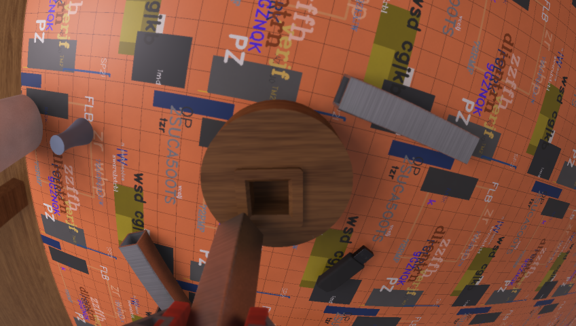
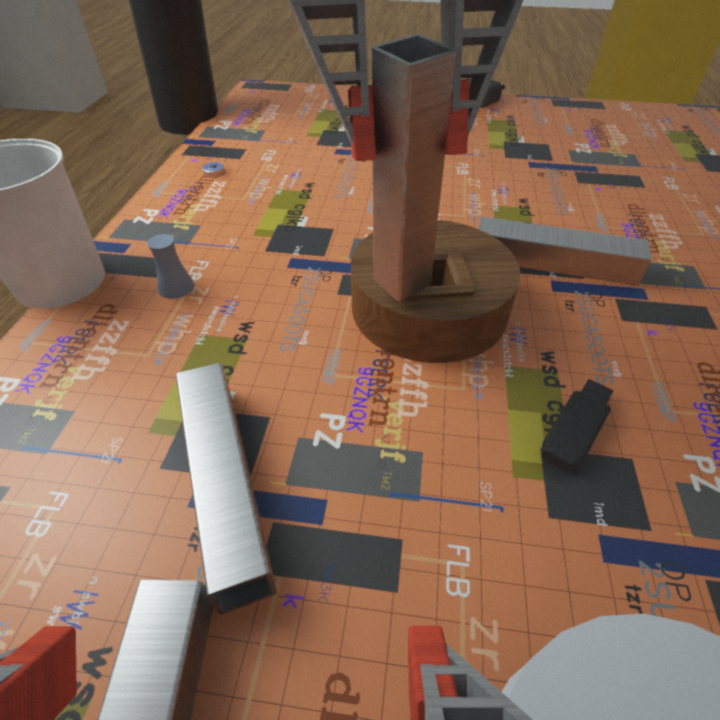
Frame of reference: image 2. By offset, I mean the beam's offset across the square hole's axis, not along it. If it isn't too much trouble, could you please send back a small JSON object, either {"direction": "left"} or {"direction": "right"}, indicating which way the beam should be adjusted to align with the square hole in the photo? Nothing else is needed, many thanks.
{"direction": "right"}
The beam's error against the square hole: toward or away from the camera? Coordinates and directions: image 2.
Toward
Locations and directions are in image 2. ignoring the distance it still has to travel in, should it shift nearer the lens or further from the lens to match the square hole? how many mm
further from the lens, 19.9 mm
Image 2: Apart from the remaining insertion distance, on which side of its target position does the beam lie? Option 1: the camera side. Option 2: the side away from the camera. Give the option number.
1
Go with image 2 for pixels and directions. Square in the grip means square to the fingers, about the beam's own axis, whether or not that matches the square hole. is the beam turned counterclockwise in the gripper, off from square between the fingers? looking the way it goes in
yes
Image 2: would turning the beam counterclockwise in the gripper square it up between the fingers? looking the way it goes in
no
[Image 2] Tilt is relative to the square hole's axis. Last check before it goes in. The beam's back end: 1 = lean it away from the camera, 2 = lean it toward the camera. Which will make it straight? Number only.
1
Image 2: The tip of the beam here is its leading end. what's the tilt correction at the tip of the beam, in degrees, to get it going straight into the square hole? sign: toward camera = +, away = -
+4°
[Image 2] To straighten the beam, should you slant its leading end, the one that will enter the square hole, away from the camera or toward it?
toward
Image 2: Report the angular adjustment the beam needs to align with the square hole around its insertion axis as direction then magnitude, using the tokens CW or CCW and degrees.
CW 31
